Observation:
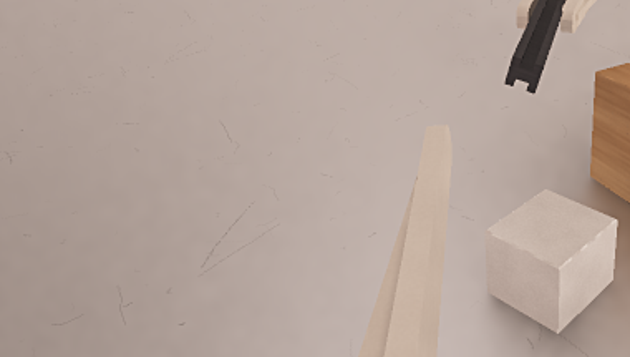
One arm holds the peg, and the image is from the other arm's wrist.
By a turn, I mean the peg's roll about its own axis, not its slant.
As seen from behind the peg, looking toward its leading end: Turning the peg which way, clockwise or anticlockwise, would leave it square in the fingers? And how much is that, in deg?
17 deg clockwise

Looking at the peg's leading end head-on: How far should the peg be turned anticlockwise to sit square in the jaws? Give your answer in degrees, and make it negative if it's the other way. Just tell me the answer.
17
